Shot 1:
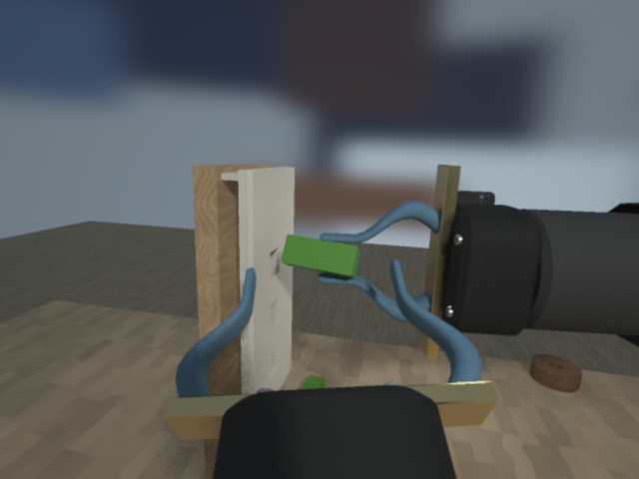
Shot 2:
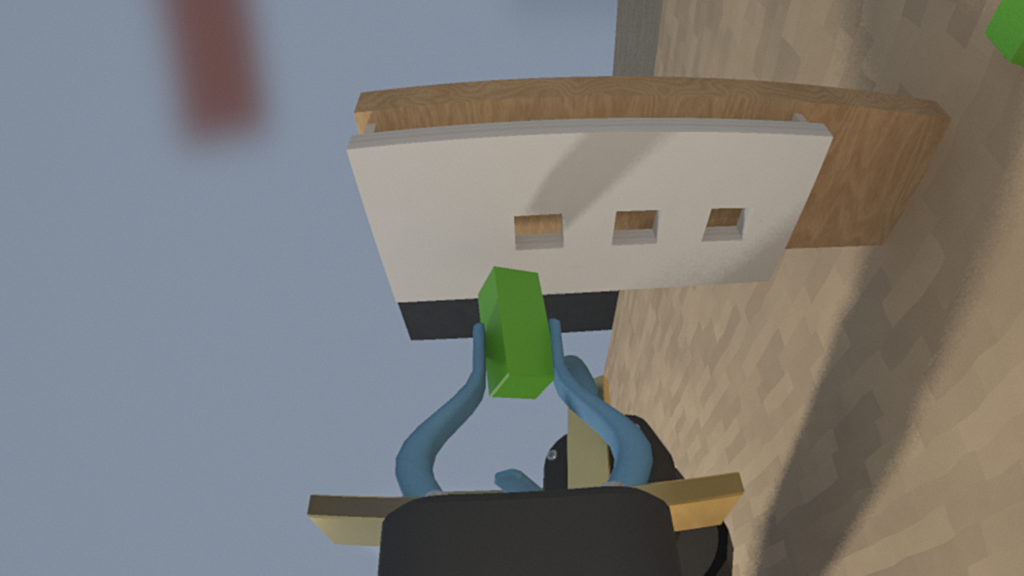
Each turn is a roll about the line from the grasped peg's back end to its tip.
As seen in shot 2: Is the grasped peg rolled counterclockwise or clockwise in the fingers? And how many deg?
24 degrees clockwise

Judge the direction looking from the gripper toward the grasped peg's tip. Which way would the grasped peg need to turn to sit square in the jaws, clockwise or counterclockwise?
counterclockwise

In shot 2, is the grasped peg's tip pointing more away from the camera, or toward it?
away
